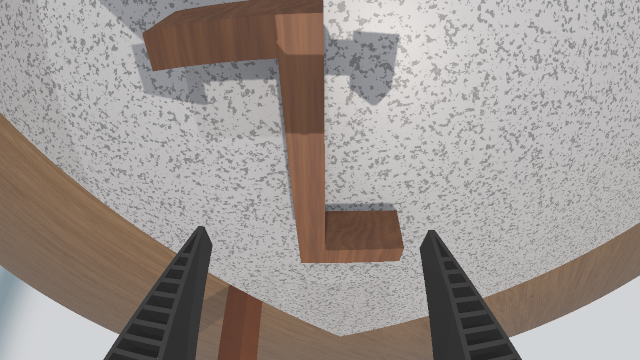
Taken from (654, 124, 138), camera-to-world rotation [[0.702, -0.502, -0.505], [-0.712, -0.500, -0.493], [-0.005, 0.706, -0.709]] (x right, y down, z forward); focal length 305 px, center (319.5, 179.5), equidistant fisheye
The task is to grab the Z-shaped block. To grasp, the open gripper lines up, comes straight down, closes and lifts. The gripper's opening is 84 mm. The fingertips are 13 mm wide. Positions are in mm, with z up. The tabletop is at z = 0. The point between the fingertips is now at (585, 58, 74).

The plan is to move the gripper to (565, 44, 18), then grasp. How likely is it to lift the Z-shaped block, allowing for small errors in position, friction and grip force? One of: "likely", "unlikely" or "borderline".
likely

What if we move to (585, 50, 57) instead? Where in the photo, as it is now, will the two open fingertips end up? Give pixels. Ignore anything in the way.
(232, 211) and (424, 214)

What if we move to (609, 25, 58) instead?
(312, 215) and (490, 214)
